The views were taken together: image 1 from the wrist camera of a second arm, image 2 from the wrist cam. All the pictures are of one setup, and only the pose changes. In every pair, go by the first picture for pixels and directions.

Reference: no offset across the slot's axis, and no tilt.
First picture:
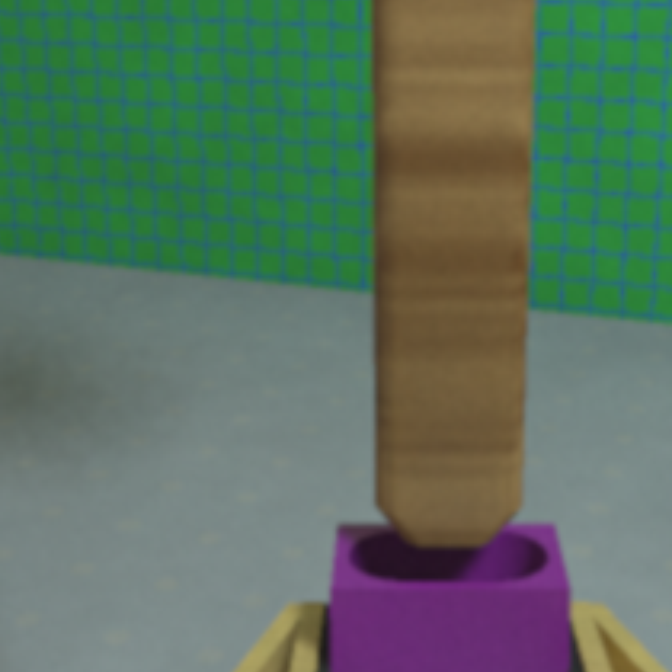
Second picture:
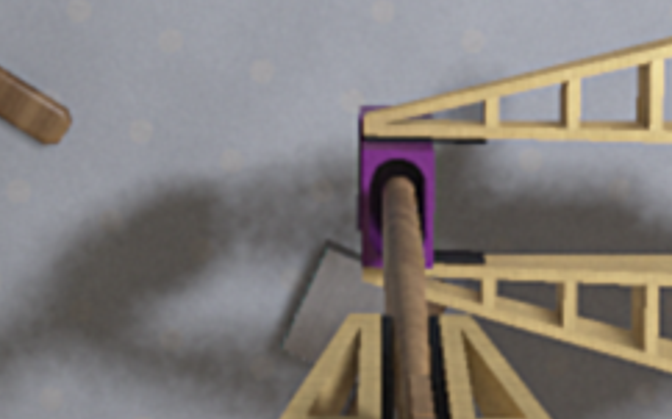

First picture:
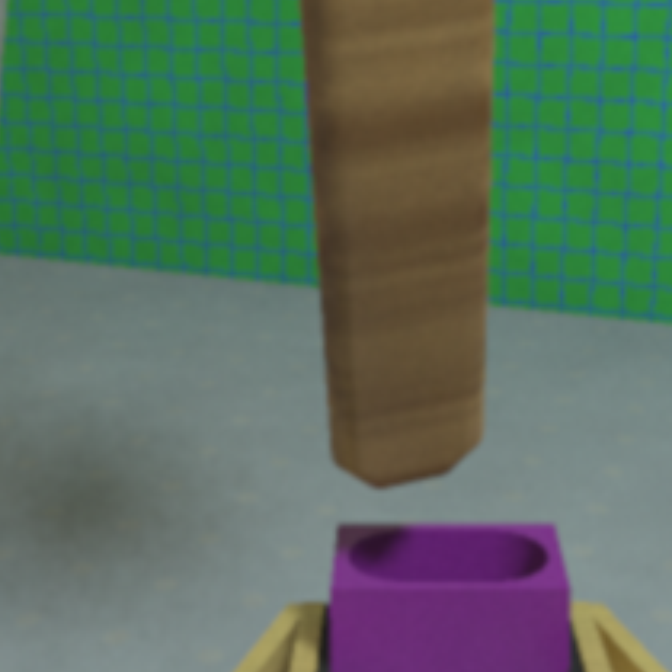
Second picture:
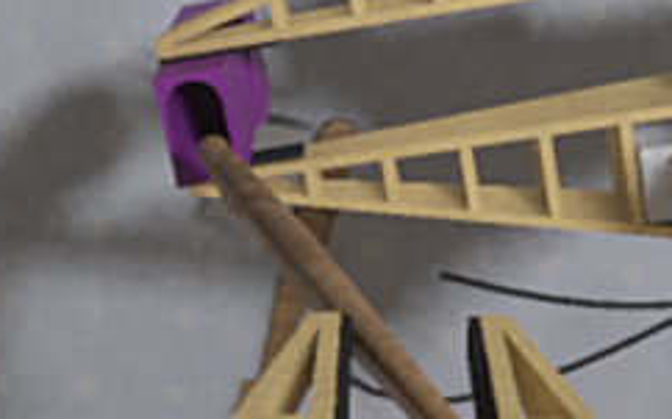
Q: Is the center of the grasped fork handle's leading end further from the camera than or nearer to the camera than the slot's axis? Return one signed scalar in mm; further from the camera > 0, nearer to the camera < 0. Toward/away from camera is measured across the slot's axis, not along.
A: -5
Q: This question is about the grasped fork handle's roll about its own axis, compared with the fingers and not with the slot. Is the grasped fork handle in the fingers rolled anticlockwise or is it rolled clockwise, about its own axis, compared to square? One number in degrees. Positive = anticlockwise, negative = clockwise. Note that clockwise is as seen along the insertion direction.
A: 28
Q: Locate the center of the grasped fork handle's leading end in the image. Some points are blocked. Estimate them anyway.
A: [408, 470]
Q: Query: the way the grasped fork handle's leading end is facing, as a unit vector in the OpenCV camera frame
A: [0.02, 0.82, 0.57]

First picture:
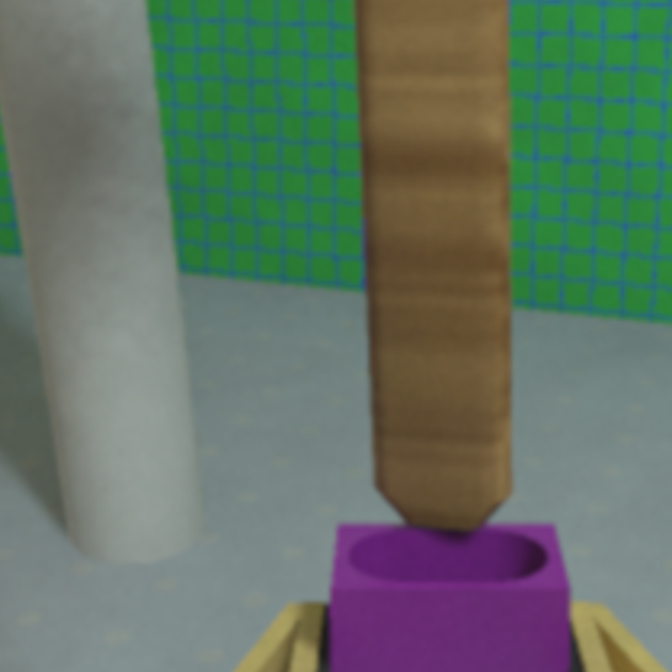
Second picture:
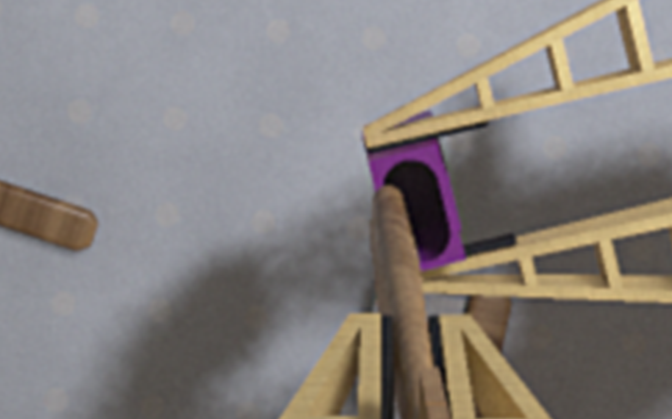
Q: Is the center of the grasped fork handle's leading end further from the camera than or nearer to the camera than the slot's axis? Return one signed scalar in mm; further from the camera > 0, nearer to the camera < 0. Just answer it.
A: 7
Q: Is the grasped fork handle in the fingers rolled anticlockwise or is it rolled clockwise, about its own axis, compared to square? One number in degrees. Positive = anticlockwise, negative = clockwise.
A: 0
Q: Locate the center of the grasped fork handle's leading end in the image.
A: [443, 519]
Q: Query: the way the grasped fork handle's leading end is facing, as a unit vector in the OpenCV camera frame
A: [0.03, 0.96, 0.27]

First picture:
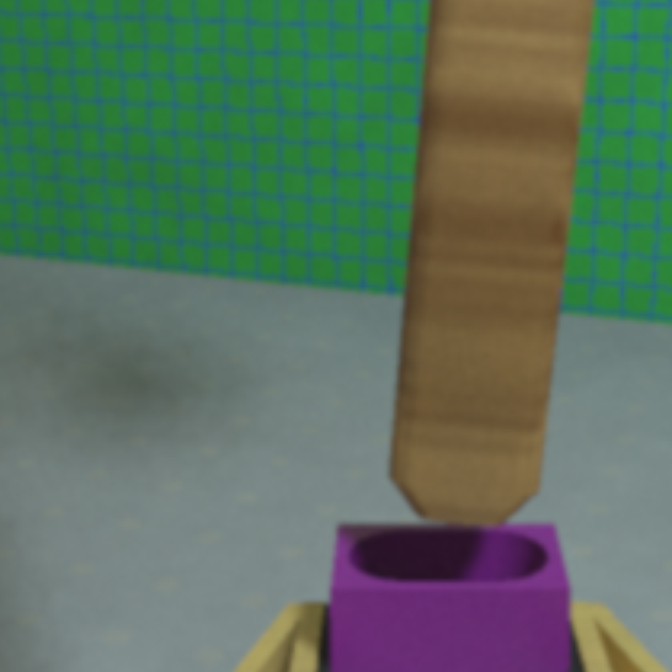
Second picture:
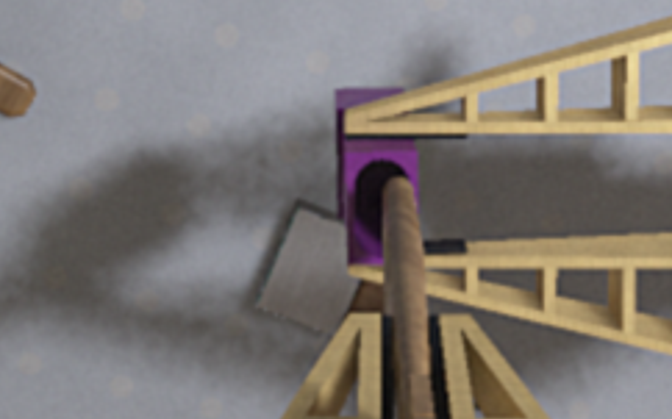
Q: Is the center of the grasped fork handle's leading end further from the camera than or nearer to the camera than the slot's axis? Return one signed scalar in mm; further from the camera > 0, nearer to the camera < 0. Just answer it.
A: -3
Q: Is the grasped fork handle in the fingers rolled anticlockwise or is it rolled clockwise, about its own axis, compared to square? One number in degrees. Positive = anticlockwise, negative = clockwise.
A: 0
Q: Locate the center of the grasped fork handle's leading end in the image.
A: [460, 516]
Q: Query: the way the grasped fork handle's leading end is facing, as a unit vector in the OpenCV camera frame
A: [-0.09, 0.98, 0.19]

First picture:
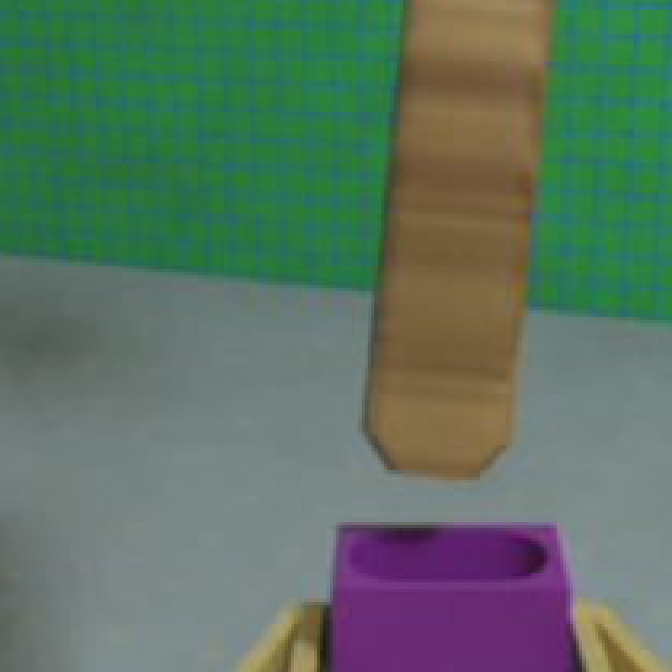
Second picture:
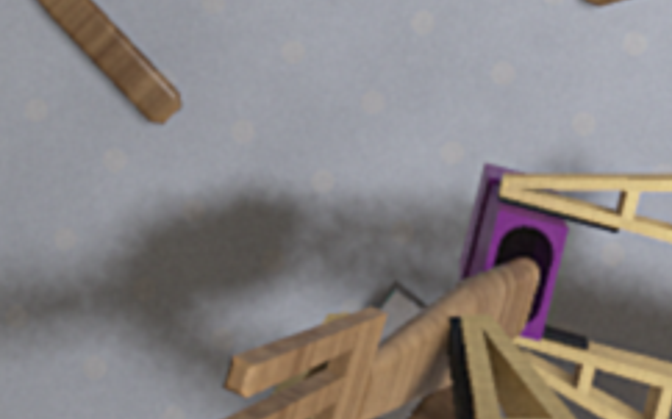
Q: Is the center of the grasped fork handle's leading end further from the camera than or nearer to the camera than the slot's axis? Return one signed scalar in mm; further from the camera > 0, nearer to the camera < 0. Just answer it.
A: 0
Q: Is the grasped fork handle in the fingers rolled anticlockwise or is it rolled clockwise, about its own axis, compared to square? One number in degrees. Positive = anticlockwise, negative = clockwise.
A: -17
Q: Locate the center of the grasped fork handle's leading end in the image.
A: [431, 474]
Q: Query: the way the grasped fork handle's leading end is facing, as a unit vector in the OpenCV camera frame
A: [-0.10, 1.00, 0.00]

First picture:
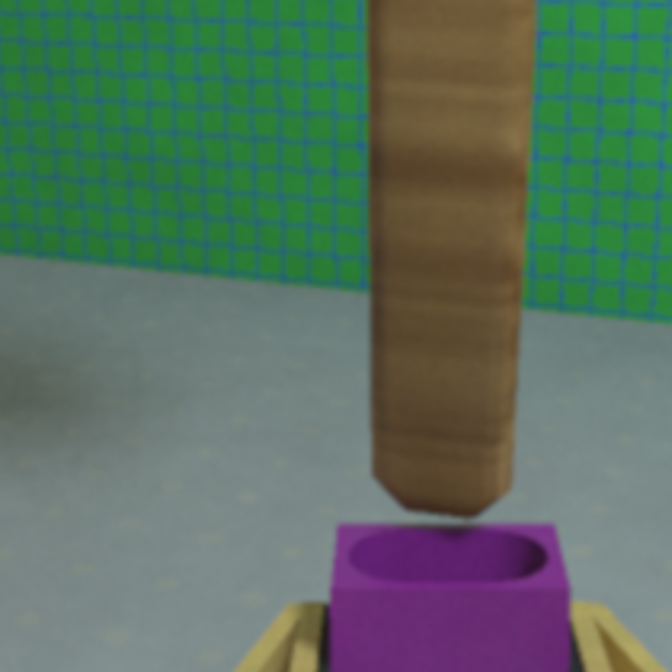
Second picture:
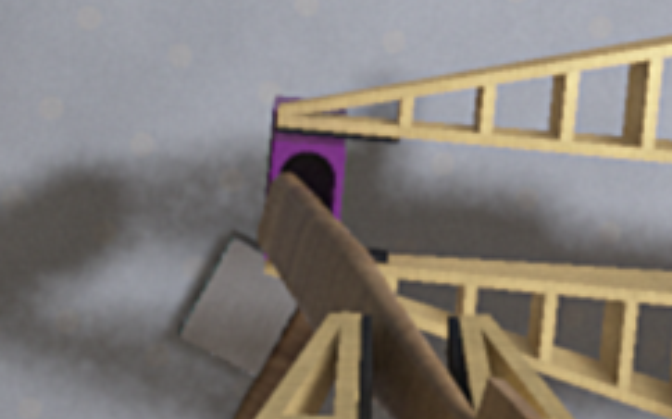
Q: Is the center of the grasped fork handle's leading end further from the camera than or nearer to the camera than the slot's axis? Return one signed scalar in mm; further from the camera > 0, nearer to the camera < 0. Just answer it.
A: 6
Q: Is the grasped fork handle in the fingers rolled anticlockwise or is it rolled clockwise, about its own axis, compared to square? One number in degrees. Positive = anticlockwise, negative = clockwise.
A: -17
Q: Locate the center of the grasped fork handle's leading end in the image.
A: [440, 505]
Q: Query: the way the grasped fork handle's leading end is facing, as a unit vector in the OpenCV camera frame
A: [0.00, 0.90, 0.44]
